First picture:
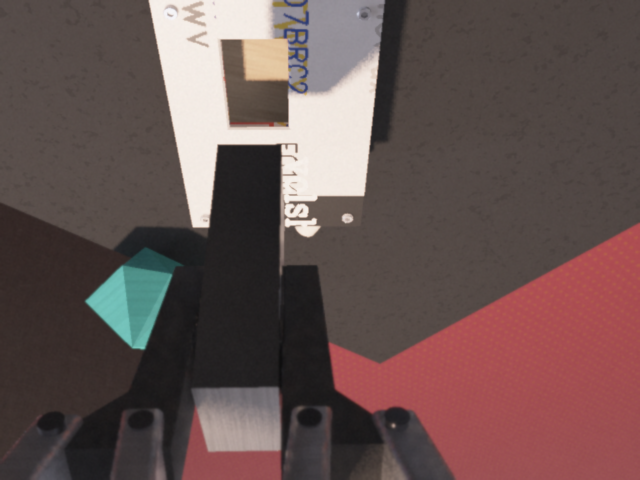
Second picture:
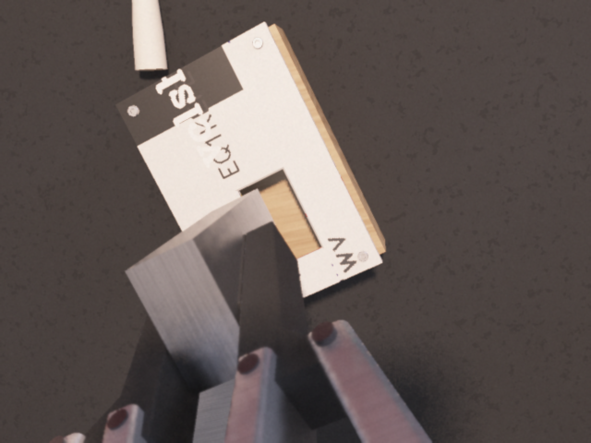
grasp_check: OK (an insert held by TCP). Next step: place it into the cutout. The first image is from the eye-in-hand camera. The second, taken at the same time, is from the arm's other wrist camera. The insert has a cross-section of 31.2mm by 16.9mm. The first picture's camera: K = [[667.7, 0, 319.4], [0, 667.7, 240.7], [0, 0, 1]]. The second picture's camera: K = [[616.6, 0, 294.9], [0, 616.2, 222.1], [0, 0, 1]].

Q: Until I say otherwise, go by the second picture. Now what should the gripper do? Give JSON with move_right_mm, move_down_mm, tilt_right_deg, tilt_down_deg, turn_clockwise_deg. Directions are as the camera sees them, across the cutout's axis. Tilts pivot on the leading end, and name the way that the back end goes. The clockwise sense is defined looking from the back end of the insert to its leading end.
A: {"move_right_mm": 0.8, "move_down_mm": 0.8, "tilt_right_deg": 0, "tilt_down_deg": 0, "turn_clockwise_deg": 0}
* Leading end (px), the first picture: (252, 185)
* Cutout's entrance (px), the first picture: (256, 87)
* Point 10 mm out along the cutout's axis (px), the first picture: (255, 107)
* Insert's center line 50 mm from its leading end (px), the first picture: (244, 341)
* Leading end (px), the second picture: (256, 242)
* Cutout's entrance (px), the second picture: (279, 219)
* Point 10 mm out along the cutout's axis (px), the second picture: (275, 225)
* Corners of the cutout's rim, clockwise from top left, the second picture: (237, 191), (282, 168), (322, 248), (277, 269)
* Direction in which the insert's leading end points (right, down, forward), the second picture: [0.13, -0.20, 0.97]
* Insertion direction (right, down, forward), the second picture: [0.14, -0.20, 0.97]
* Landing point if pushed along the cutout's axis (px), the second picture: (277, 217)
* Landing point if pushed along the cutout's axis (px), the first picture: (257, 89)
